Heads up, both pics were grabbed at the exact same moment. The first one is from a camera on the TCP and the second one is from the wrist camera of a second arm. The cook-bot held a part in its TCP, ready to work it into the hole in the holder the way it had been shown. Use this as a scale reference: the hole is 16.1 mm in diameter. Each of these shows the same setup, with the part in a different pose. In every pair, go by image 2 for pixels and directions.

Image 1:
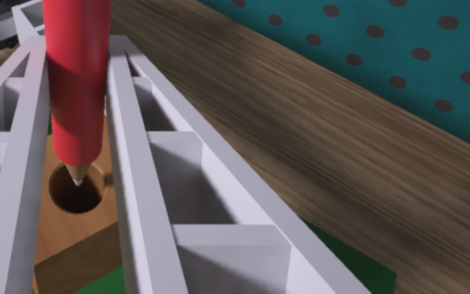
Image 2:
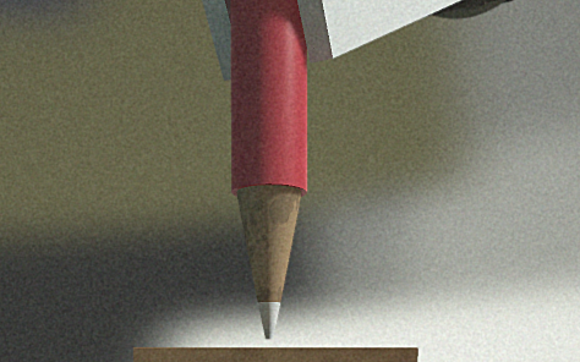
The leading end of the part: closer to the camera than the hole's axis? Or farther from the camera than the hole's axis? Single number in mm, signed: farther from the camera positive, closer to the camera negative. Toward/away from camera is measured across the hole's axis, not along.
0.0
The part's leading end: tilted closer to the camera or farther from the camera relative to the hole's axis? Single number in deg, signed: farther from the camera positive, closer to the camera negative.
0
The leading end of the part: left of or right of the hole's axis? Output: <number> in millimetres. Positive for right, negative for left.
0.0

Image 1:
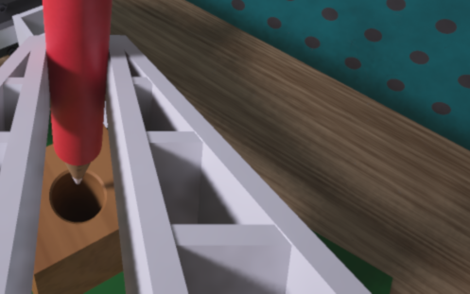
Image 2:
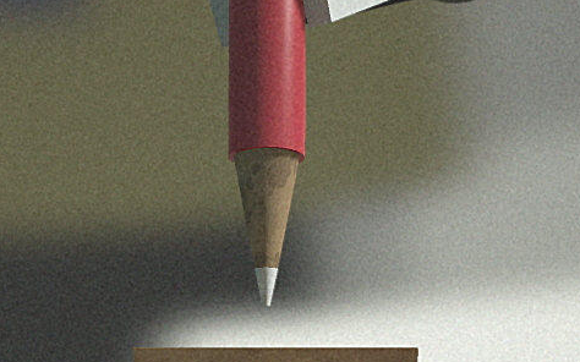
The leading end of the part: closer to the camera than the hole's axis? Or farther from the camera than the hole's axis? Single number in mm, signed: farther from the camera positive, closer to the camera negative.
-0.9
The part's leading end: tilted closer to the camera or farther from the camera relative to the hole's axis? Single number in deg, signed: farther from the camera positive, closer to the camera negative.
-1
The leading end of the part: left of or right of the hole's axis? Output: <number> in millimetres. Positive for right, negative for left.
-0.5

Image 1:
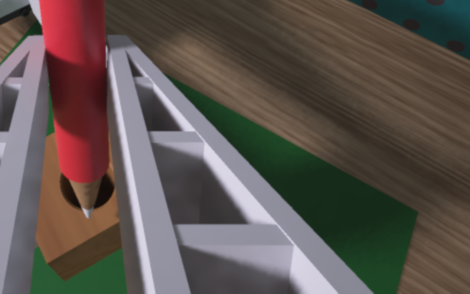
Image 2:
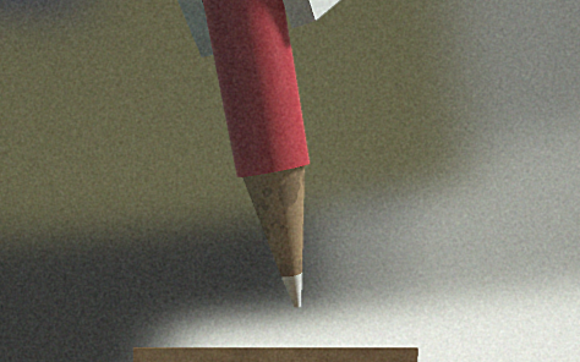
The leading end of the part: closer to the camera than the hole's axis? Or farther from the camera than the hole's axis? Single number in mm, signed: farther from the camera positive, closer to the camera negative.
10.4
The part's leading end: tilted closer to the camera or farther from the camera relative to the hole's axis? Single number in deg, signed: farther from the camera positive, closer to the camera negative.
18
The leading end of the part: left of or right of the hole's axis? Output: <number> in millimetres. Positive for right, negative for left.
4.9

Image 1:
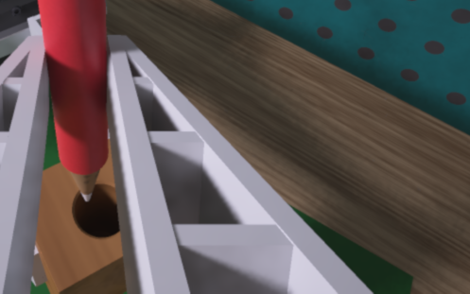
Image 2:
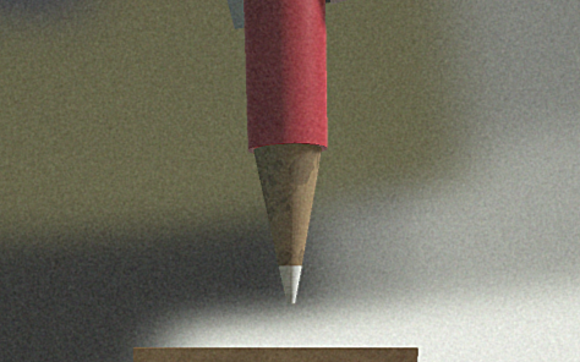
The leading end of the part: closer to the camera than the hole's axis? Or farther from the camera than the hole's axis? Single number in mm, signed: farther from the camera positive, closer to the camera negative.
-2.0
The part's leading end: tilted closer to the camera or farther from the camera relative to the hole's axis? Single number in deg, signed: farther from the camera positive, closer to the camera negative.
7
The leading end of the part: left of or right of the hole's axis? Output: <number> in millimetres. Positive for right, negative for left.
3.6

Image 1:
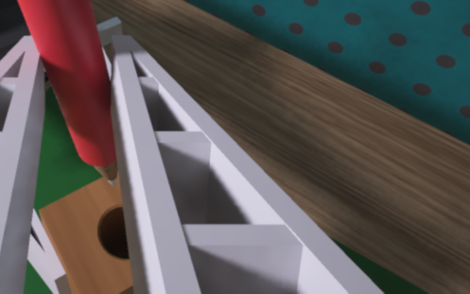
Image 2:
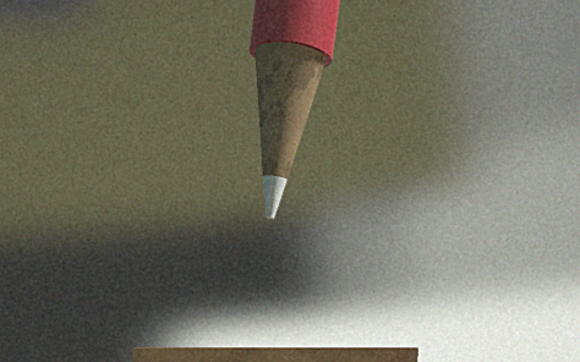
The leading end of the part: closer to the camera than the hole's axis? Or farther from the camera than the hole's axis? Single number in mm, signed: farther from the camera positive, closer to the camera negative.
-7.5
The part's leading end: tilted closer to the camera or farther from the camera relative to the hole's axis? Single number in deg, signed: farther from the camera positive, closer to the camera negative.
4
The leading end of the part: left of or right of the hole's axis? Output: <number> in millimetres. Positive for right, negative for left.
0.1
